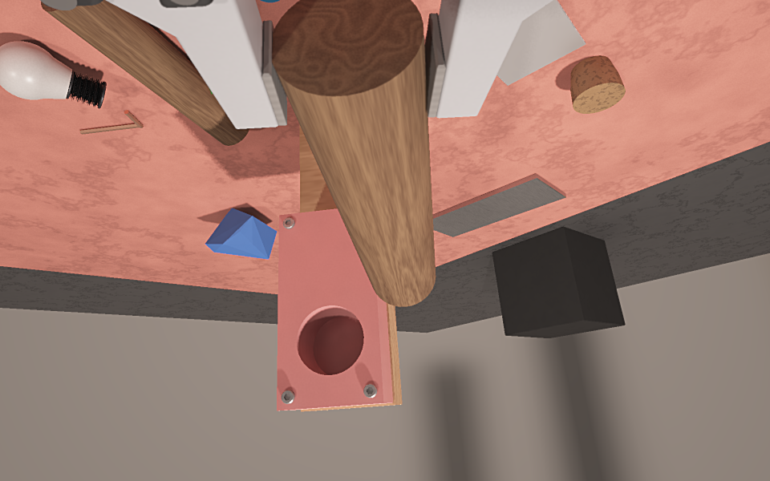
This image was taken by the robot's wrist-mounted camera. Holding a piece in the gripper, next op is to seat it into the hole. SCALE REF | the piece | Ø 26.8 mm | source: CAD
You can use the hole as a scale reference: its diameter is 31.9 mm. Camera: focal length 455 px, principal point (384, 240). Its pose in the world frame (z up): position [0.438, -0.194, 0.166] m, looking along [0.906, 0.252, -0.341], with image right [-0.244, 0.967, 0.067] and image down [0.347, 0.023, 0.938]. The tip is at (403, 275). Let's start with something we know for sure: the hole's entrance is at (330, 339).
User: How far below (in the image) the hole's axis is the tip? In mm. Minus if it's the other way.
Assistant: -22
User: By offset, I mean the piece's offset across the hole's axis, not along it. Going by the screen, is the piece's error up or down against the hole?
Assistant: The error is up on the screen.
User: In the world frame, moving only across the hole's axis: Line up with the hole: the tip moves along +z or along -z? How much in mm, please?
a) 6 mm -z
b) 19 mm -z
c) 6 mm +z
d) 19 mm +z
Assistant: d
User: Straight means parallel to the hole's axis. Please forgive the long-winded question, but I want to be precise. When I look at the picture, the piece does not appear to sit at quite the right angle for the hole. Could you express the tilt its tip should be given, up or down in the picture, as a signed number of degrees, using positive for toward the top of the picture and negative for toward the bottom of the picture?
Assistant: +5°
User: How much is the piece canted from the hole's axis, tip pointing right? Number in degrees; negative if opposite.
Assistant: 0
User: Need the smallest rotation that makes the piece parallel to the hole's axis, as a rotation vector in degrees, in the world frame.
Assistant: [-2, 4, 0]
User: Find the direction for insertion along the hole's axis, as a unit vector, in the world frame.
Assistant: [0.93, 0.36, 0.00]
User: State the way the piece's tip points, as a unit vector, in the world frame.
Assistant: [0.93, 0.35, 0.08]
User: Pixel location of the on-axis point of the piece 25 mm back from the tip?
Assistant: (397, 251)
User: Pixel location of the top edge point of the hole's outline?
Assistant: (331, 305)
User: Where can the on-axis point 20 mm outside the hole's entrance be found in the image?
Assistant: (318, 333)
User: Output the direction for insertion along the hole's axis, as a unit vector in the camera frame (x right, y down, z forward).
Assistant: [0.12, 0.33, 0.94]
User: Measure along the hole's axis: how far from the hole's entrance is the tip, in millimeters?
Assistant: 29 mm
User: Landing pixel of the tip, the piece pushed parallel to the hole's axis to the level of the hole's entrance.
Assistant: (408, 291)
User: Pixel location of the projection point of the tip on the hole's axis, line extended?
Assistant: (313, 330)
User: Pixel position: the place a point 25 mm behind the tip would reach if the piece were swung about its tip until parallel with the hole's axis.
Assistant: (397, 257)
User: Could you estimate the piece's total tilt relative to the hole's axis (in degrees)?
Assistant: 5
